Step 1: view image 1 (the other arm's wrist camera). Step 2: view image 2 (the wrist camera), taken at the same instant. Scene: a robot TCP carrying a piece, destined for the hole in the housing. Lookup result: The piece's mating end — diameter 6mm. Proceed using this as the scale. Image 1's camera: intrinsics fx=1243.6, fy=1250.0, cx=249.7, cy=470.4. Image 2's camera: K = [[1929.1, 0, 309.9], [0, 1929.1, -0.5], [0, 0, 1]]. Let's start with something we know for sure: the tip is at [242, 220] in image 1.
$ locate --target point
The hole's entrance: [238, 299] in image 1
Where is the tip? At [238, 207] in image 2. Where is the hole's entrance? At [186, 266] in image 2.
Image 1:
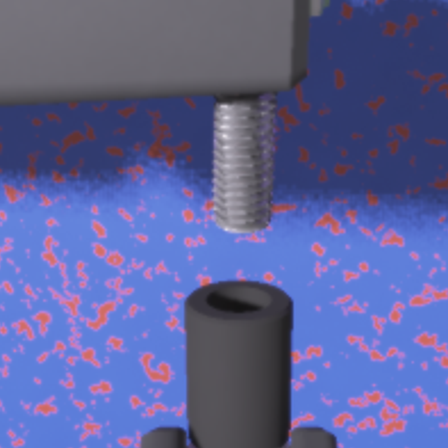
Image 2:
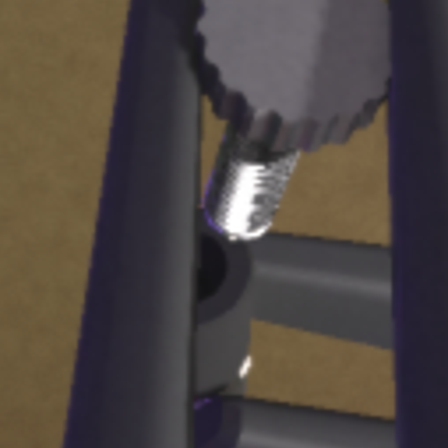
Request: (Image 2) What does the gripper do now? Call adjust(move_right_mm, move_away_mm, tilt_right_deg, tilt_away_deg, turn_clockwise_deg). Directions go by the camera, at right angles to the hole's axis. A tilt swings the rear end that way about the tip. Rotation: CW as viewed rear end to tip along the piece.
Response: adjust(-4.1, -0.5, -8, -2, 0)
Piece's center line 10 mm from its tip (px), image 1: [244, 124]
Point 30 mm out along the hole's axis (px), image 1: [238, 1]
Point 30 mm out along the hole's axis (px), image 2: [186, 85]
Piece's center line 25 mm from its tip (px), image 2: [299, 38]
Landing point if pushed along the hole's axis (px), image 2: [235, 262]
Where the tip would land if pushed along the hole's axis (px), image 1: [242, 315]
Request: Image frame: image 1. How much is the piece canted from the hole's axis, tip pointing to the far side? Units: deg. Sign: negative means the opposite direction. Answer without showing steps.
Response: 8.4
